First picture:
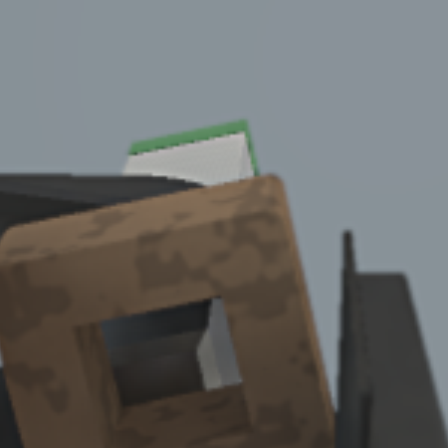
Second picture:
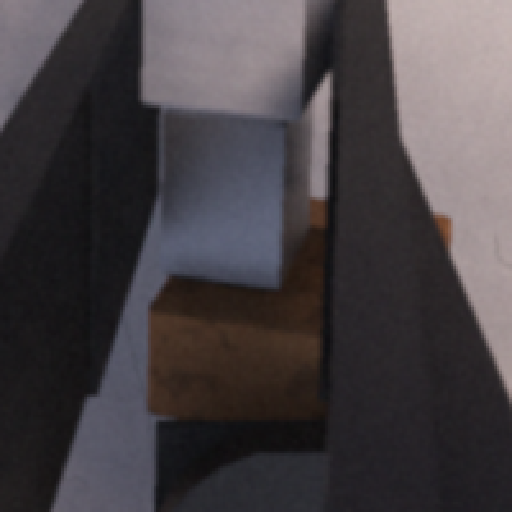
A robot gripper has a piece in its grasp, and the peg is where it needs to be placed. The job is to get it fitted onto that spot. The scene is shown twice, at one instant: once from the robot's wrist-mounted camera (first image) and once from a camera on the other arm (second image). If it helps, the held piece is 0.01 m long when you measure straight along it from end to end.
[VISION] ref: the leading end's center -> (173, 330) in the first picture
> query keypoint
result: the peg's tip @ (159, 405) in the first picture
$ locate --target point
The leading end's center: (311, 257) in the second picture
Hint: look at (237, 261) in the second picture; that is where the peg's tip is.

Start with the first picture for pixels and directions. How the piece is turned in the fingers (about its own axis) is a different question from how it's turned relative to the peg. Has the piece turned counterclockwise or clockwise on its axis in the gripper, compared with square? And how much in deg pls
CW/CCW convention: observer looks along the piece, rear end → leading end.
13.9° counterclockwise

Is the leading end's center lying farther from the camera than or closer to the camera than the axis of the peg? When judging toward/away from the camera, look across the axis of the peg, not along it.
closer

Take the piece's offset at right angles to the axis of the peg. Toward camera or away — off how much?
7 mm toward the camera.
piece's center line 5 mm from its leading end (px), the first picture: (168, 354)
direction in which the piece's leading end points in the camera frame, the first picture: [-0.06, -0.21, 0.98]
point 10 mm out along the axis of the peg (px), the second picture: (233, 361)
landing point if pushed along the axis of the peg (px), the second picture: (311, 256)
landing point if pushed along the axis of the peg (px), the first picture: (173, 329)
